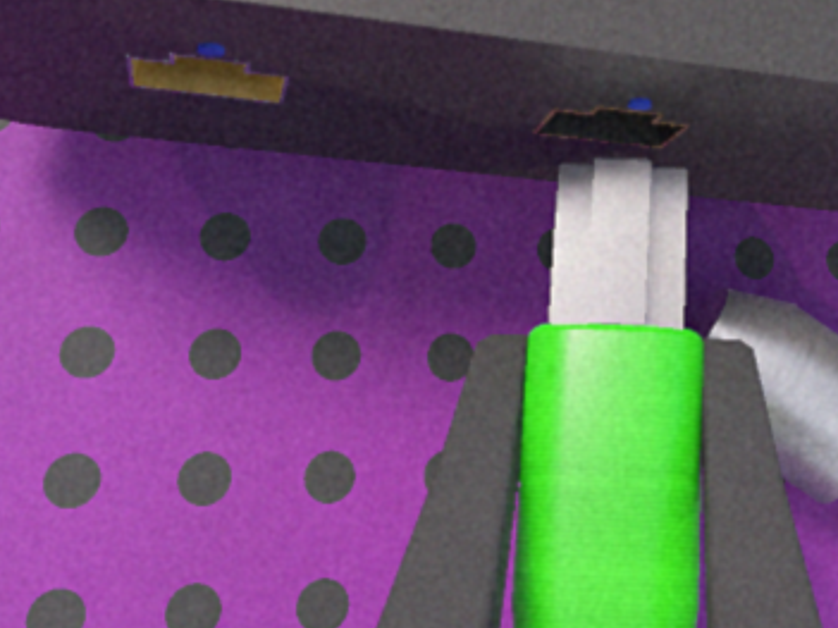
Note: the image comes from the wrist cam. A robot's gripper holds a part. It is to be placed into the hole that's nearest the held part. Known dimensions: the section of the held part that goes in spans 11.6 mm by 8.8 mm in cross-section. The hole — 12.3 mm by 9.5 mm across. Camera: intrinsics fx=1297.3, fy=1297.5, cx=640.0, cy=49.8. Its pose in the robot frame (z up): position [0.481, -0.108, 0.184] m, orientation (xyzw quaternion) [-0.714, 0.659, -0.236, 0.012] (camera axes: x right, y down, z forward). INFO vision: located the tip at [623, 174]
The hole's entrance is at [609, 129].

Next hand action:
Twist the part 19 degrees clockwise, as seen from its rear end. Move the part 1.4 mm left and 2.0 mm to the near side. Then guide it straight in.
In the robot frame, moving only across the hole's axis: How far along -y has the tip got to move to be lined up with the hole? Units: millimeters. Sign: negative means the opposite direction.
-1.9
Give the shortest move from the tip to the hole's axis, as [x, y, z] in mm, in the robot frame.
[0.0, 1.9, 1.4]
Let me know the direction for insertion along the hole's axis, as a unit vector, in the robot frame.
[1.00, 0.00, 0.00]
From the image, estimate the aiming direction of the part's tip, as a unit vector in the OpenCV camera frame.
[0.04, -0.93, 0.37]
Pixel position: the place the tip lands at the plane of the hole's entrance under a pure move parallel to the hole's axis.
[625, 135]
